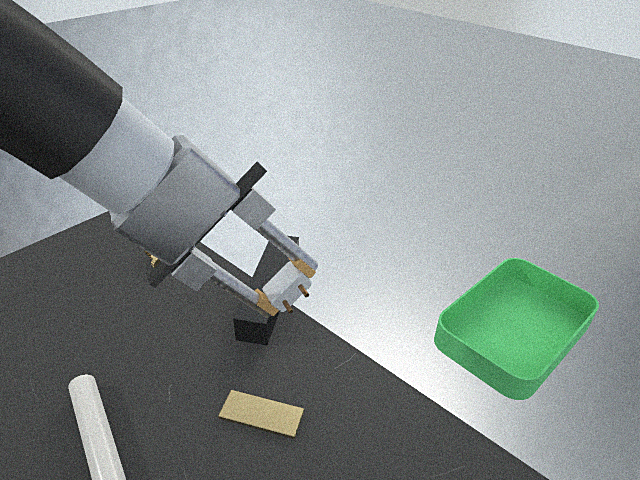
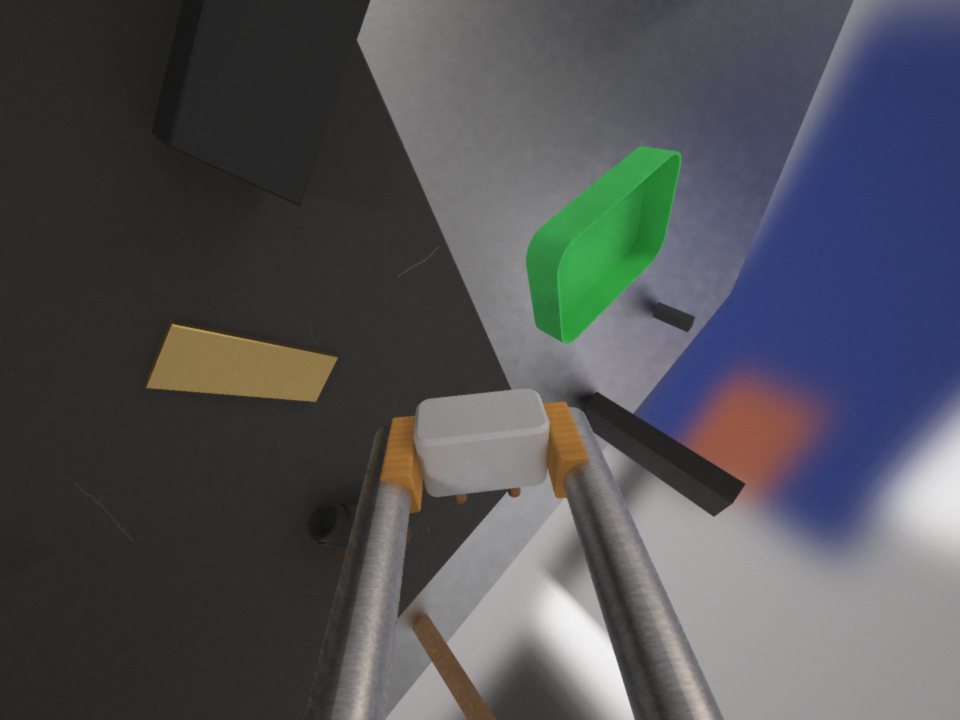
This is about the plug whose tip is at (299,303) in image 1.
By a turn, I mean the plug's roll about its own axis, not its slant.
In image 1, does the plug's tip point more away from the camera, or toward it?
toward
